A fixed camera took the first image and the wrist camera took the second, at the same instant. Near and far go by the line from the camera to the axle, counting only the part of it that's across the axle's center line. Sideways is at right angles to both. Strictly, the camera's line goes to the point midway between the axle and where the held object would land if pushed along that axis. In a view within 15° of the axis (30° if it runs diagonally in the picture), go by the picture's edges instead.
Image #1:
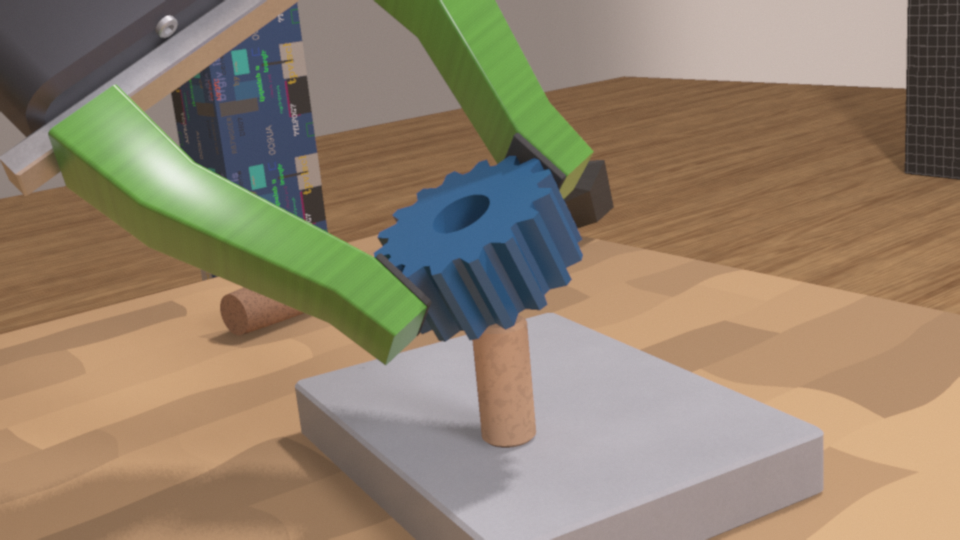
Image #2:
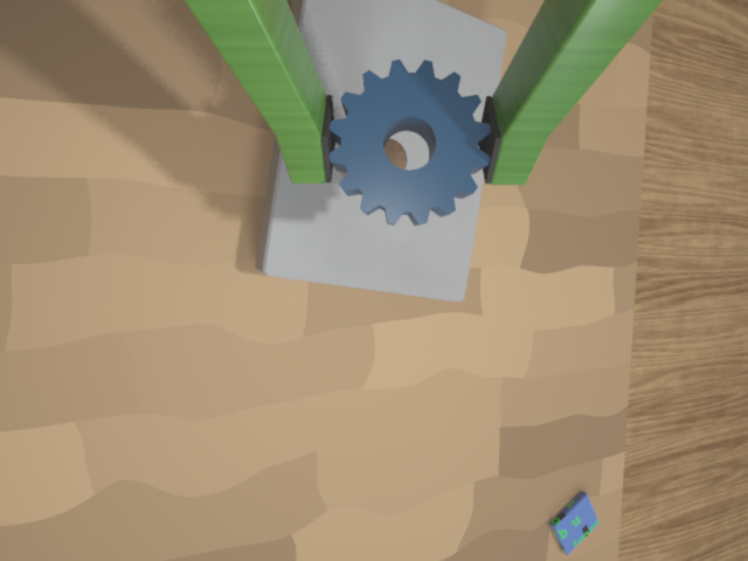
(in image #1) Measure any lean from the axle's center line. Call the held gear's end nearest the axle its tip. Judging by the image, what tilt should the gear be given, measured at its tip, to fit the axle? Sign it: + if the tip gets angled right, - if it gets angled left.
-20°
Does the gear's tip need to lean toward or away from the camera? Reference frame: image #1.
It needs to lean toward the camera.
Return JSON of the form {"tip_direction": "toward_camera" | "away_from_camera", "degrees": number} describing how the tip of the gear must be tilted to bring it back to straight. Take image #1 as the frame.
{"tip_direction": "toward_camera", "degrees": 16}
